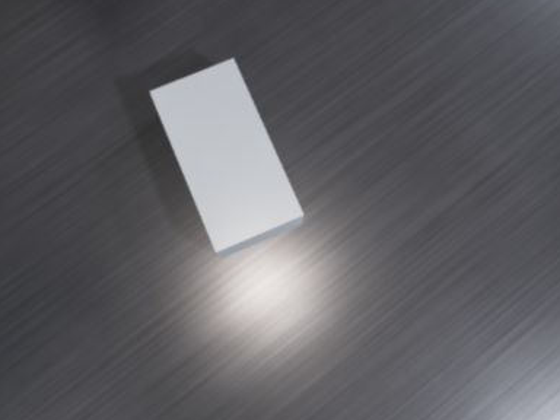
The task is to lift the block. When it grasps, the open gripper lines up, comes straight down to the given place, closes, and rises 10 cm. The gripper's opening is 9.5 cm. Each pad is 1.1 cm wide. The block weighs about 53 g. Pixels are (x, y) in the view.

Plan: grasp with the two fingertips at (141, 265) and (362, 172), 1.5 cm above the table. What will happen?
It's held firmly, and lifts cleanly.
